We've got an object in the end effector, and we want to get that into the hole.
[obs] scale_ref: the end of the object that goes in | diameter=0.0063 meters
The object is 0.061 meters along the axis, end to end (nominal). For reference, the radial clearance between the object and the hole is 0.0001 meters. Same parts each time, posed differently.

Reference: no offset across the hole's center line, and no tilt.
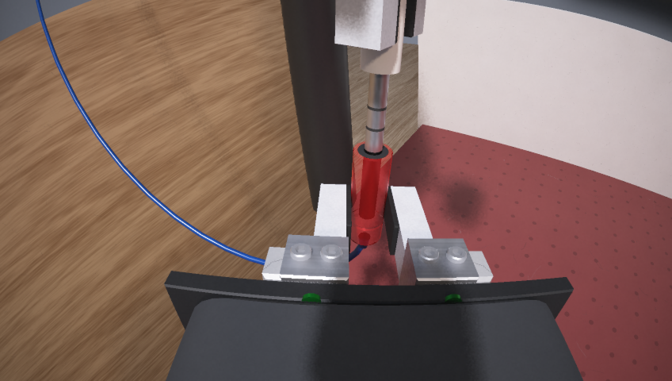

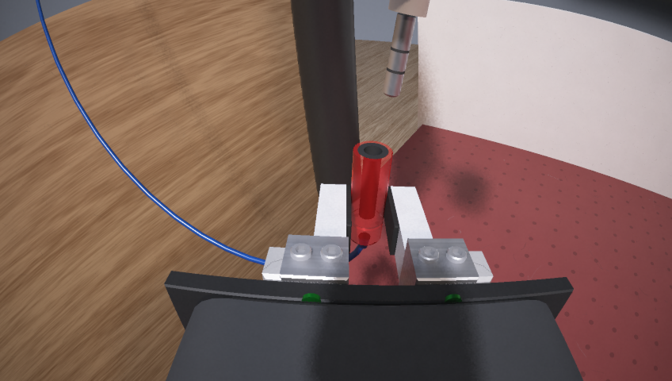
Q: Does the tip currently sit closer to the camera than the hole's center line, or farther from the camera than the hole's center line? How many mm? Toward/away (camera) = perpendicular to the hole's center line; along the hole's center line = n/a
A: farther, 10.5 mm
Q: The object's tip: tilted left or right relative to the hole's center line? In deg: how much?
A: left, 6°
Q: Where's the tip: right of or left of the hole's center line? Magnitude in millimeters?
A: right, 4.3 mm
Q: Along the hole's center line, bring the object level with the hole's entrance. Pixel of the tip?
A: (386, 138)
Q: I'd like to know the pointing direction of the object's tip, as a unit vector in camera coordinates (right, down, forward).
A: [-0.12, 0.78, 0.62]

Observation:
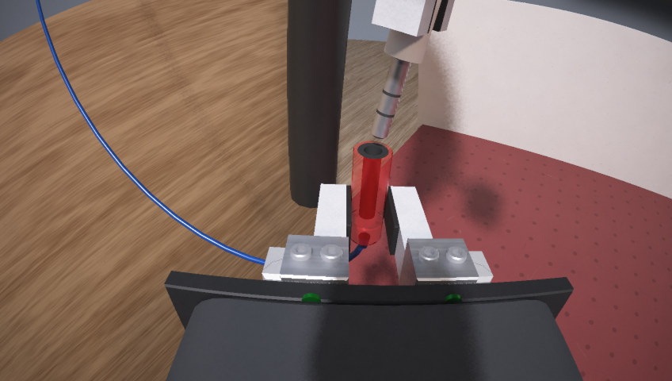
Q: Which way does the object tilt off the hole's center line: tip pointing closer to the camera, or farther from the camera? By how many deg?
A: closer, 2°
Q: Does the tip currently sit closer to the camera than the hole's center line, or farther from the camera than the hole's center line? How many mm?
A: farther, 3.2 mm
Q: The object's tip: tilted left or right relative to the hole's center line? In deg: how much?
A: left, 11°
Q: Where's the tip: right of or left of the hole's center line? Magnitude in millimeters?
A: right, 1.3 mm
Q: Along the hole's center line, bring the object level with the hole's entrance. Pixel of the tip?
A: (377, 146)
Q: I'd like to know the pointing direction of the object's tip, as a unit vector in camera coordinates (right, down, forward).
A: [-0.21, 0.77, 0.60]
